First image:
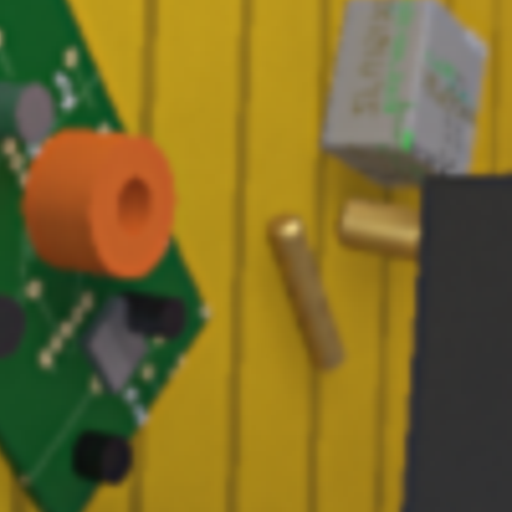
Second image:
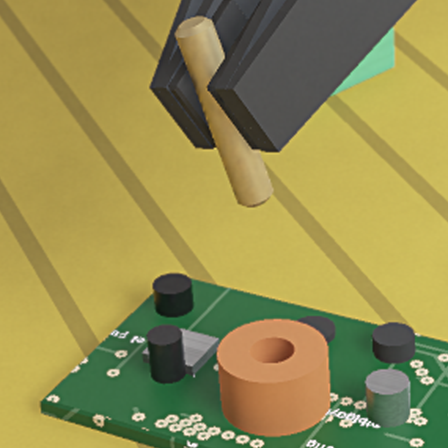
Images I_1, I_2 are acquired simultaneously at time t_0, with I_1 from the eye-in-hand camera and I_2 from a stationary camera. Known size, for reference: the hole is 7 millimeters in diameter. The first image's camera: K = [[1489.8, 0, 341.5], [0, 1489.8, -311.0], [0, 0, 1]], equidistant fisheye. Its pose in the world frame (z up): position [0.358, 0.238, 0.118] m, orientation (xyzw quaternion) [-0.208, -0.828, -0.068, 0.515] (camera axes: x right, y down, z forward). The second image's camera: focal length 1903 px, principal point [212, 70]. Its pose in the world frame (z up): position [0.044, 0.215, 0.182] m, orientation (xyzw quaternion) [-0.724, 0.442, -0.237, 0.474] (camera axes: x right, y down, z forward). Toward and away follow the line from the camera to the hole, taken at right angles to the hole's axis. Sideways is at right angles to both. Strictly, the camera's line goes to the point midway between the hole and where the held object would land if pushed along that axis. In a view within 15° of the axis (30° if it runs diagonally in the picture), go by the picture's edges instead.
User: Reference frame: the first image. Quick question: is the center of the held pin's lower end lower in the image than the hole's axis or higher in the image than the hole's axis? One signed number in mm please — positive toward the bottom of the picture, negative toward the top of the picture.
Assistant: -0.4

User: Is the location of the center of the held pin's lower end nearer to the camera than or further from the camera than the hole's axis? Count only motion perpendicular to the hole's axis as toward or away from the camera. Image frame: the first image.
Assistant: further

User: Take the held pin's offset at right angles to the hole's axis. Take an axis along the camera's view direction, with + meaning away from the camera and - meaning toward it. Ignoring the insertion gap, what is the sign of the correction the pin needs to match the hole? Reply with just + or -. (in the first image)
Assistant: -

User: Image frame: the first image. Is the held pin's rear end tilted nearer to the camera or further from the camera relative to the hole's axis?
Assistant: further

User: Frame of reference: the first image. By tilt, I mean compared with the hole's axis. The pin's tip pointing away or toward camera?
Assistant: toward
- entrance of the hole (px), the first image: [134, 206]
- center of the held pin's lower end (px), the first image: [341, 221]
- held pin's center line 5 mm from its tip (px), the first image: [384, 230]
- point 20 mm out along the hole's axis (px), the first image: [281, 220]
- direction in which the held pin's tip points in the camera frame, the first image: [-0.95, -0.10, 0.31]
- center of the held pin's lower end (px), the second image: [257, 200]
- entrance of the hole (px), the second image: [272, 350]
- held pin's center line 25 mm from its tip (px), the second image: [202, 52]
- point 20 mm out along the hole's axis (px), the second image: [263, 239]
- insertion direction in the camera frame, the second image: [0.08, 0.90, 0.44]
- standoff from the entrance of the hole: 27.1 mm
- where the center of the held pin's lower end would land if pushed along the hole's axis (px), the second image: [268, 352]
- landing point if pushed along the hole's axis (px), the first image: [138, 203]
